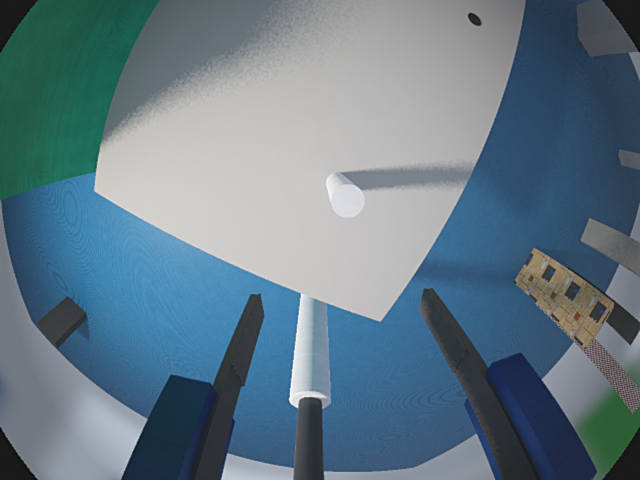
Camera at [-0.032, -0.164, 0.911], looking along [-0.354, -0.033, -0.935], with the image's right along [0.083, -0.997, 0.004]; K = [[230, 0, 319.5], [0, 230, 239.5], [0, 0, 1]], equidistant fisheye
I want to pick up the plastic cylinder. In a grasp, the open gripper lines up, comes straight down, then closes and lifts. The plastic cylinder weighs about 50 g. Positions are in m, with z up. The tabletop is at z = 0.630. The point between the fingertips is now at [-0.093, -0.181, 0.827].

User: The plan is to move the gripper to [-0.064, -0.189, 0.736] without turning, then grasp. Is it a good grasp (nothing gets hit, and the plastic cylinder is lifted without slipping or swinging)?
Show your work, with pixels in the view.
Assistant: Open fingertips: [299, 202] and [393, 201]
Their height above the table: 0.106 m
Way in: clear.
The fingers overlap it by 0.010 m from their tips.
Width at the pads: 0.024 m
Once gripped, the pads press on it head-on.
Weight: about 50 g
Center of mass: [340, 189], 0.002 m horizontally from the middle of where it's gripped
The pads can hold that.
Answer: Yes
